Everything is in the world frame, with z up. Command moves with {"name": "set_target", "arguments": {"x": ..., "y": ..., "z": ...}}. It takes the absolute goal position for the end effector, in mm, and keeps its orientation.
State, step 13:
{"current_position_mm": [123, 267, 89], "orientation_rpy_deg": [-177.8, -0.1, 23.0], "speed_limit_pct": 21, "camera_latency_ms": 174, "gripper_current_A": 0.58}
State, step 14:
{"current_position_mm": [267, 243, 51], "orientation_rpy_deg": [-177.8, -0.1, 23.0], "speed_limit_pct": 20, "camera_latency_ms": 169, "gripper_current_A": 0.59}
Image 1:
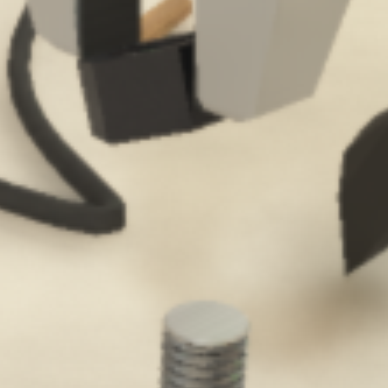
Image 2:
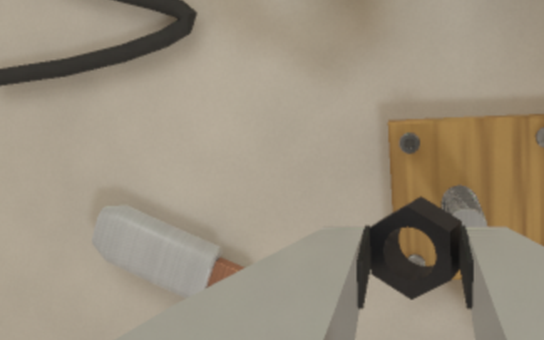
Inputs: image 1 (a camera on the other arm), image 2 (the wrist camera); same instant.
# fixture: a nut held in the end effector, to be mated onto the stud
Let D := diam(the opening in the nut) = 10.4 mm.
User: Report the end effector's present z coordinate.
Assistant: 51 mm
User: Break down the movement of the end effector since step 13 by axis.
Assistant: [144, -24, -38]
